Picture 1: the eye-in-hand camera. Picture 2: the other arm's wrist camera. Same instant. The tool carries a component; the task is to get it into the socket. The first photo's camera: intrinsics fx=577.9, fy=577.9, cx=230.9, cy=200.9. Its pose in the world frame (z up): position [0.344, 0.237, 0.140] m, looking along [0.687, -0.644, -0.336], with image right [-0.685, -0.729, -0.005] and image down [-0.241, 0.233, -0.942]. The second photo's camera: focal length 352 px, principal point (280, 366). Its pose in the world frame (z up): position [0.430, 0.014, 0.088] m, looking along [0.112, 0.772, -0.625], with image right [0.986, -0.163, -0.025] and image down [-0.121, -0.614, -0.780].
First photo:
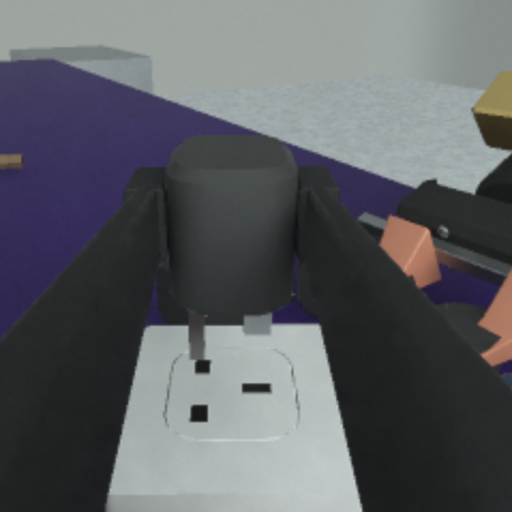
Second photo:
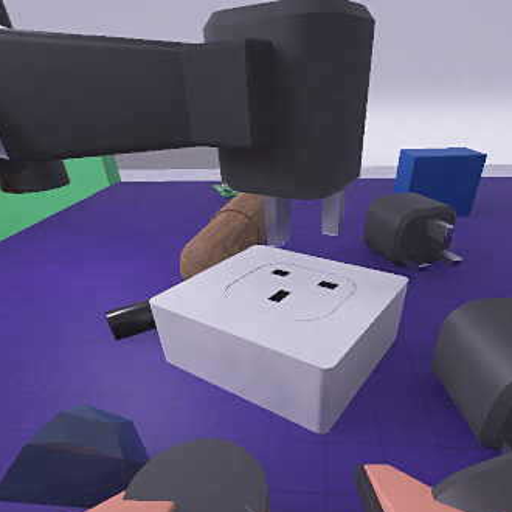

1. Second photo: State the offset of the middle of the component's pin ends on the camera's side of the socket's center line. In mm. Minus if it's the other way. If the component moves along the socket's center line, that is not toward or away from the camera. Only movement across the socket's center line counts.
0.2
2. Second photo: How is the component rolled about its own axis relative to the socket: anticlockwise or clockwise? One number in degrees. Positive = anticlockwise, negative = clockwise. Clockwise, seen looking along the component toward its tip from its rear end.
0
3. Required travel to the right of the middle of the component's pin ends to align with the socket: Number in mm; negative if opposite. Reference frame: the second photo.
-0.3
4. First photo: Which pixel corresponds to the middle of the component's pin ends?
(231, 332)
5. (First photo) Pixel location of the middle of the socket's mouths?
(232, 388)
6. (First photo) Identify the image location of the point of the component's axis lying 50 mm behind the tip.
(231, 170)
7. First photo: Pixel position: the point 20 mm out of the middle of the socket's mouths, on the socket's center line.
(231, 331)
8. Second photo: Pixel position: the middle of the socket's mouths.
(290, 288)
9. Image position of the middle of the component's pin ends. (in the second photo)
(290, 236)
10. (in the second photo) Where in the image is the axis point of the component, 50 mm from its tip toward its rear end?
(288, 41)
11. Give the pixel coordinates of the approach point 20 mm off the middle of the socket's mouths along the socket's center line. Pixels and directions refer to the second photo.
(290, 234)
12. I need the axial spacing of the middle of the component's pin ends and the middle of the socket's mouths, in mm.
19.5 mm
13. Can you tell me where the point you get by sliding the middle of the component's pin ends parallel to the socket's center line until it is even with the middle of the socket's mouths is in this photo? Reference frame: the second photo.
(291, 288)
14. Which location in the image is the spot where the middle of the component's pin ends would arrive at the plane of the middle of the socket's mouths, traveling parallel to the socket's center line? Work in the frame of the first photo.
(232, 387)
